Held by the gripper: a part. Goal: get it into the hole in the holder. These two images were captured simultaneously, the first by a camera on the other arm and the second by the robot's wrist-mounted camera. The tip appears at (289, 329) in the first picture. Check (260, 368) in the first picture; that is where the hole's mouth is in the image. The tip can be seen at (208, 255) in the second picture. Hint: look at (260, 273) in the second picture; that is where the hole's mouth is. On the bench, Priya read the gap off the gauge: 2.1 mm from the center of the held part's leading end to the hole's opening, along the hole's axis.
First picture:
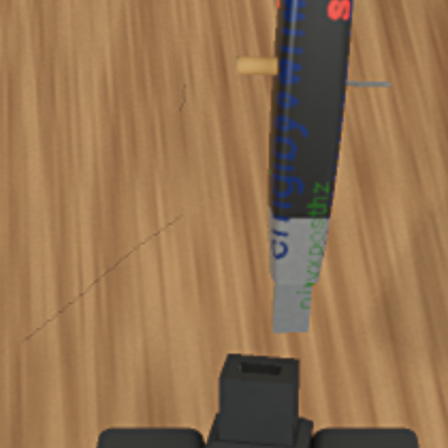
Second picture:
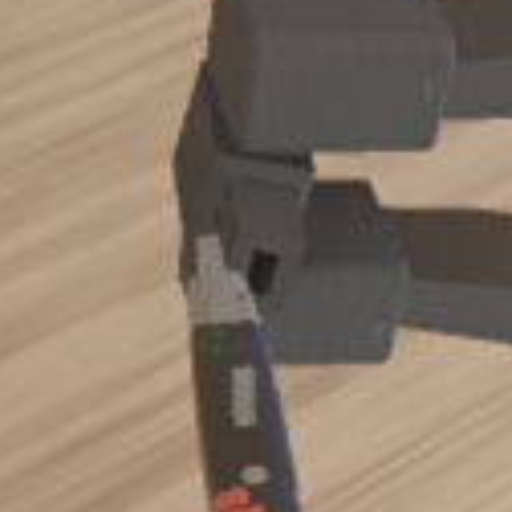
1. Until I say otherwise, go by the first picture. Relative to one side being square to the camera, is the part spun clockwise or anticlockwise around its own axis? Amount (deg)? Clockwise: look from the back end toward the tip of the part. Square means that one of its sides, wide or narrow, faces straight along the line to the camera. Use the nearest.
Can't tell exactly from this view: somewhere between 12 deg clockwise and 16 deg anticlockwise. I'd look again from closer, or from another side.

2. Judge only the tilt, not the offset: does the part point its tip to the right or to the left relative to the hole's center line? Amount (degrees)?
left, 3 deg

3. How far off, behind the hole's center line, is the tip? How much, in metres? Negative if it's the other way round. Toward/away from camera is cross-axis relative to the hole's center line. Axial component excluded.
0.0049
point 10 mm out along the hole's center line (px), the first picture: (261, 278)
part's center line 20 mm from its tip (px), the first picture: (303, 145)
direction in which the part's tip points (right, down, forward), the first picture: [-0.06, 0.91, 0.41]
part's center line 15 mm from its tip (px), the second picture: (229, 367)
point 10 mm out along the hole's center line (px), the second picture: (275, 350)
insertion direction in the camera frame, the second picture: [-0.13, -0.66, 0.74]
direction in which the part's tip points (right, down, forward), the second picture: [-0.14, -0.63, 0.77]
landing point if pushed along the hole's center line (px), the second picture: (206, 239)
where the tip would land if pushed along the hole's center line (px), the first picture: (289, 347)
